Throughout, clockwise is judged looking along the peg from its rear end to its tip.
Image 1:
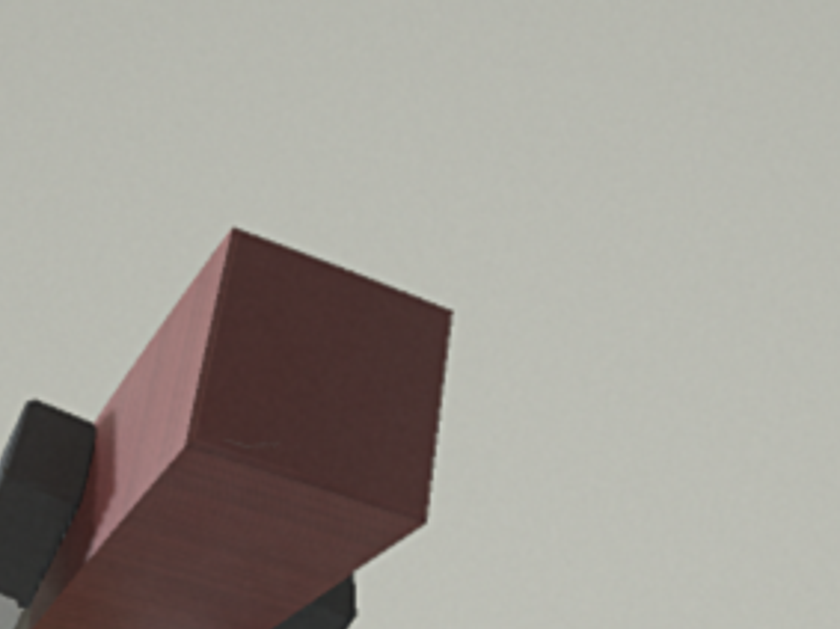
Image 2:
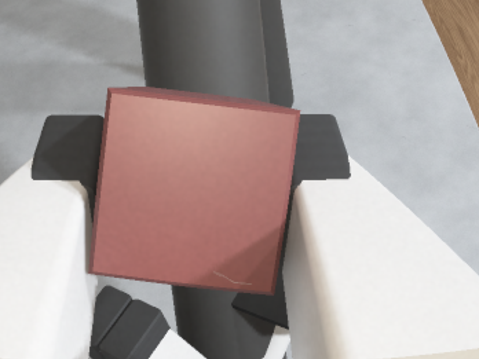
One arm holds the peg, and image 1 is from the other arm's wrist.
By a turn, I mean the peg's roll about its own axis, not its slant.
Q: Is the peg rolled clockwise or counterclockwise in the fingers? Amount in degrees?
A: Clockwise, 7°

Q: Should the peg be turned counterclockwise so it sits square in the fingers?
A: Yes

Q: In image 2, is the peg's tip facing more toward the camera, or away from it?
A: Away

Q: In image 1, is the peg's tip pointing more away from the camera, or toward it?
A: Toward
